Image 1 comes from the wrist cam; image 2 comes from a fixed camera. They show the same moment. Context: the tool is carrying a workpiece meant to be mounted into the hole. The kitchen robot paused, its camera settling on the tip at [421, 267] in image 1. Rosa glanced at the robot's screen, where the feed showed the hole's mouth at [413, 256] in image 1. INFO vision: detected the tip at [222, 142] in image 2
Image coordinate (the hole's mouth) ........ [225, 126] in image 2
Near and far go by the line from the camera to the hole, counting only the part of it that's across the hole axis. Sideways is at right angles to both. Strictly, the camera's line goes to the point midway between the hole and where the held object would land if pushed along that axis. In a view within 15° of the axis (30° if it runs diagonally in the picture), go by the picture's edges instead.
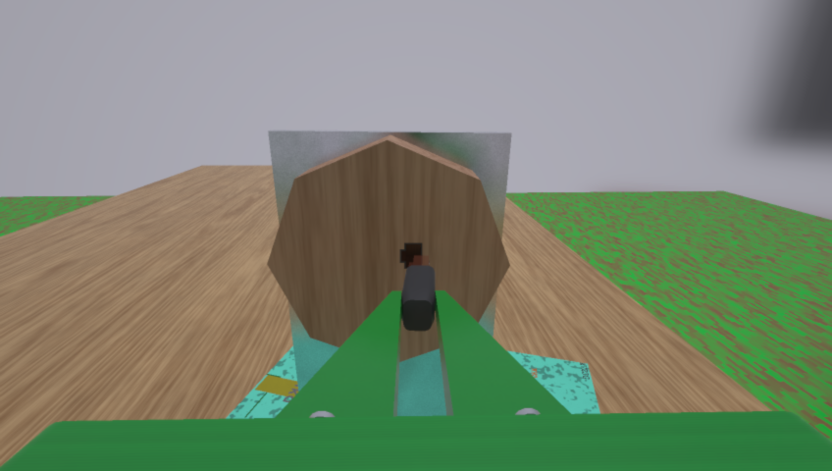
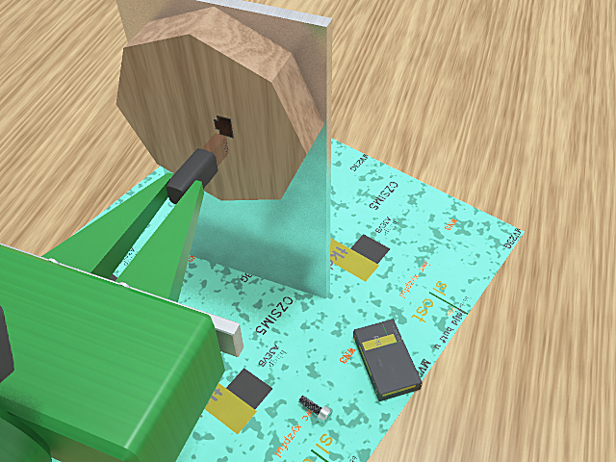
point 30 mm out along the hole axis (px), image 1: [413, 284]
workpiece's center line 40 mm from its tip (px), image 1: [417, 309]
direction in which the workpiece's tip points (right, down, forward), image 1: [0.05, -0.29, 0.96]
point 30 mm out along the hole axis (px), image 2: [198, 163]
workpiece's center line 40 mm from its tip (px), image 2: [180, 191]
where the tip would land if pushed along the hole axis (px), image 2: [231, 129]
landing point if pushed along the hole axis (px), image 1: [421, 258]
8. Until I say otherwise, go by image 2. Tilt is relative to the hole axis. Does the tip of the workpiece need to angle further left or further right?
Further left
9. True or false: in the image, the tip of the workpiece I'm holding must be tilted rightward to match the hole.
False
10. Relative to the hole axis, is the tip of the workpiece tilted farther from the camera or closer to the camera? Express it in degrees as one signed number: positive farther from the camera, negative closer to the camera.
0
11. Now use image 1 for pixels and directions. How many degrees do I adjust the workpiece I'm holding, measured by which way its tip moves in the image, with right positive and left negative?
-3°
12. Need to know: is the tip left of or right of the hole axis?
right
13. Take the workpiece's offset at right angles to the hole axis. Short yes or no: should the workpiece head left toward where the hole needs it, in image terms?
Yes
